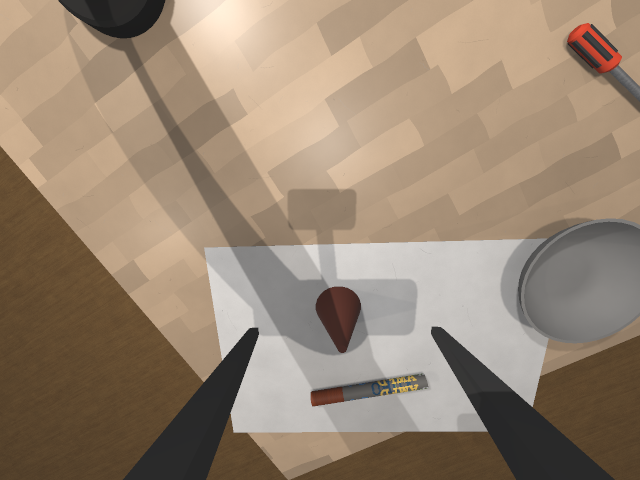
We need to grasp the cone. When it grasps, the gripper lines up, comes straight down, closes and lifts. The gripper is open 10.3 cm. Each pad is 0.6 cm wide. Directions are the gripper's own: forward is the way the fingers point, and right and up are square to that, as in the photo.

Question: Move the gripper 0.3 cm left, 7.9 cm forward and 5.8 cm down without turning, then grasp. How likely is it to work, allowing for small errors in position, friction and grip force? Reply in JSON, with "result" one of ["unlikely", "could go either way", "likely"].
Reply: {"result": "likely"}

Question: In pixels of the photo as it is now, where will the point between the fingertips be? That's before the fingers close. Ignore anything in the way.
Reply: [334, 332]

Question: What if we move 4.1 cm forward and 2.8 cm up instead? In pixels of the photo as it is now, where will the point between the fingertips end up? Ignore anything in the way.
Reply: [340, 262]

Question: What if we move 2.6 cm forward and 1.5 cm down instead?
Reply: [341, 326]

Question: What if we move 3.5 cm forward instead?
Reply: [340, 301]

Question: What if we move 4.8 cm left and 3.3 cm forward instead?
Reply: [275, 302]
